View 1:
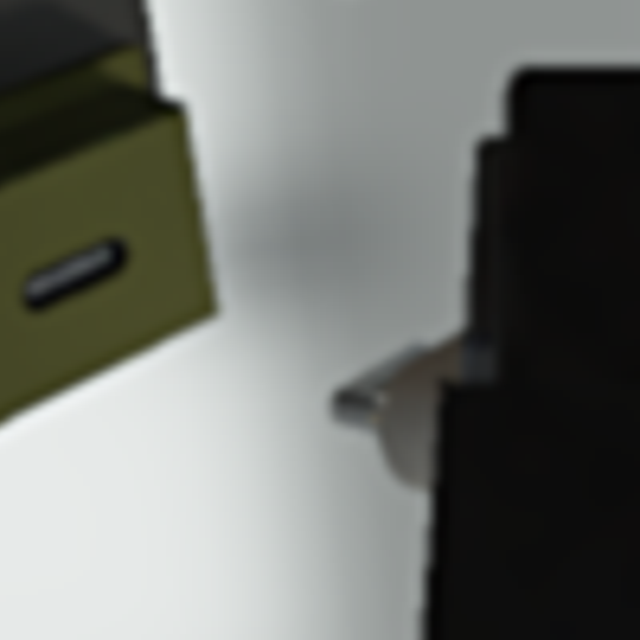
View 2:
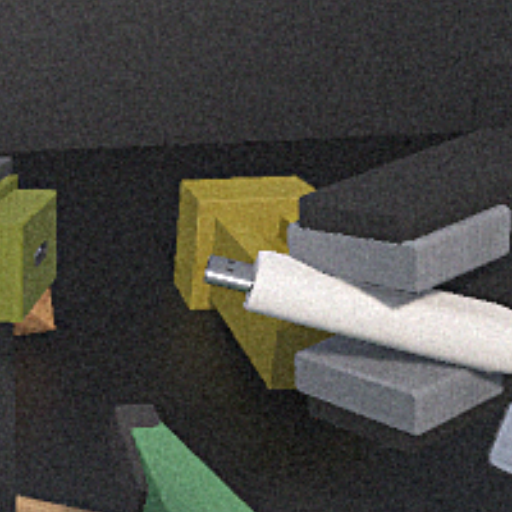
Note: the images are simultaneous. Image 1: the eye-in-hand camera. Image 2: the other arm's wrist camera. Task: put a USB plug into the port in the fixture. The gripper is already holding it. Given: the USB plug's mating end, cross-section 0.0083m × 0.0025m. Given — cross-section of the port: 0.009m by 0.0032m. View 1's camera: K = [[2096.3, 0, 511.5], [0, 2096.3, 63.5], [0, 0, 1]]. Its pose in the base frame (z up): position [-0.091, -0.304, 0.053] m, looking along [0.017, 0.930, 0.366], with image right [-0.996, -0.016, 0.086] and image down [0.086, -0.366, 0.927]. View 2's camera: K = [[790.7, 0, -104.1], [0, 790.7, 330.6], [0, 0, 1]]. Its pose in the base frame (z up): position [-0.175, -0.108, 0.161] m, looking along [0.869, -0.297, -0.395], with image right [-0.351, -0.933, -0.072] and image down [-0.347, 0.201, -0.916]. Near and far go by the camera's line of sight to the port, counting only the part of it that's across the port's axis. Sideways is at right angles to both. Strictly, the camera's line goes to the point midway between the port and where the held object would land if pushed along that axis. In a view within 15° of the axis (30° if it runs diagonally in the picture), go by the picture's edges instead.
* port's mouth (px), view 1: (76, 274)
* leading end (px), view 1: (379, 383)
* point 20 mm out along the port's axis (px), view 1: (264, 359)
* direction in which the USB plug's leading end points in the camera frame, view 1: [-0.67, -0.02, 0.74]
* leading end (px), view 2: (206, 267)
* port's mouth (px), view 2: (41, 253)
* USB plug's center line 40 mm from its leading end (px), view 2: (493, 338)
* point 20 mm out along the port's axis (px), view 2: (159, 261)
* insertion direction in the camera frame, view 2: [-0.91, -0.10, 0.41]
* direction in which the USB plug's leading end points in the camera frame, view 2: [-0.91, -0.28, 0.31]
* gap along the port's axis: 0.0276 m
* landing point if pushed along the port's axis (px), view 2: (36, 256)
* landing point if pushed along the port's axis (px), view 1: (109, 264)

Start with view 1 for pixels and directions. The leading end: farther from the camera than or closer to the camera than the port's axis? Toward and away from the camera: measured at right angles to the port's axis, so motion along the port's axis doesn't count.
farther

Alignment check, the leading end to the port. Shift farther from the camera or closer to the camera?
closer

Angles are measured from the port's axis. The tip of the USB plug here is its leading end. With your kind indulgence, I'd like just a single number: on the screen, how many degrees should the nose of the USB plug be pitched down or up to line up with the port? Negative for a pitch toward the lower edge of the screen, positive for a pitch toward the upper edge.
+8°

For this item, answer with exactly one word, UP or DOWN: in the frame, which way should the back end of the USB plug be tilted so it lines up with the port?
DOWN

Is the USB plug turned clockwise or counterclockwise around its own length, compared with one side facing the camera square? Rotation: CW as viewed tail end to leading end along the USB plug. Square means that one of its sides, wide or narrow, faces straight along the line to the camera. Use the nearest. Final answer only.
counterclockwise

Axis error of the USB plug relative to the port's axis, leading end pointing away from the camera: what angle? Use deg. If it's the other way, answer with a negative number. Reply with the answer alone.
9

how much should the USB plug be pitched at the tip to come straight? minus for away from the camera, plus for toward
+9°

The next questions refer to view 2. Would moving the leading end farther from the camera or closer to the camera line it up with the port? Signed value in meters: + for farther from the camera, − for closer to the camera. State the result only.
0.0026

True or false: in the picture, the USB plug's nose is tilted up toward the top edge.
True
